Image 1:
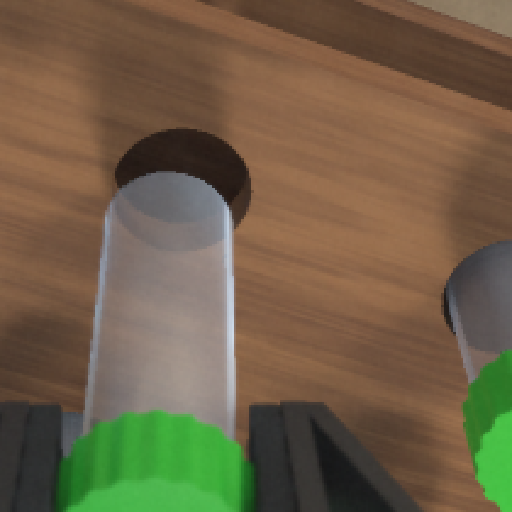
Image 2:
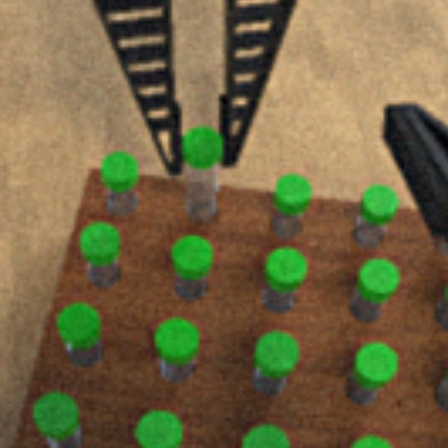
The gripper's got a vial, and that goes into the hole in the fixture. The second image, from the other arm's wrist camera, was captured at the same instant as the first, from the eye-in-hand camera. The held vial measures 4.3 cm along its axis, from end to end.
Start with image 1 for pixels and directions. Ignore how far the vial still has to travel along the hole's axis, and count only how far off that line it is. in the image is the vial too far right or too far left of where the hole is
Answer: too far left

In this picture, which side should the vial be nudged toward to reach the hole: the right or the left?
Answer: It should be nudged toward the right.

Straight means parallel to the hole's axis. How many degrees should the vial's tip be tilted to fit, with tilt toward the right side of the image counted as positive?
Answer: -2°
